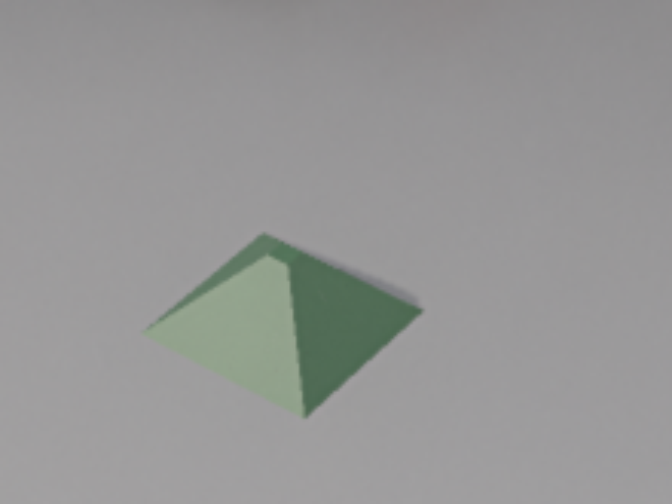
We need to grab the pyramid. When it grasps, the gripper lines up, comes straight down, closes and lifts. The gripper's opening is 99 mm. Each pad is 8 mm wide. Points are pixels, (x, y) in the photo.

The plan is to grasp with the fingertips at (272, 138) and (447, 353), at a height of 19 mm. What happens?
The fingers miss it, and close on air.
